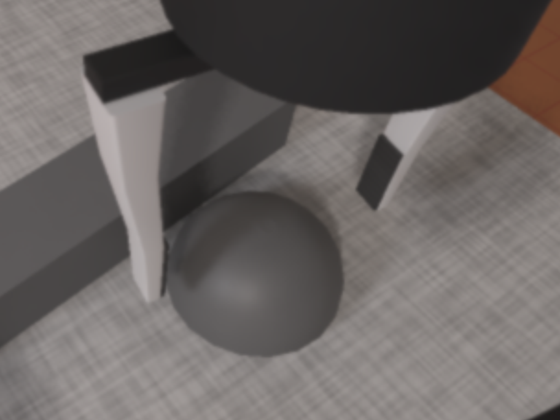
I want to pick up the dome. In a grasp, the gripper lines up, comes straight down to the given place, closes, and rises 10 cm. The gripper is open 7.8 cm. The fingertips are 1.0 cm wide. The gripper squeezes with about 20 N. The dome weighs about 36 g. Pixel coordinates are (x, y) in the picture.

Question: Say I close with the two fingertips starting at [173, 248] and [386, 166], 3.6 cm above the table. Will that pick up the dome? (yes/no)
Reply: no
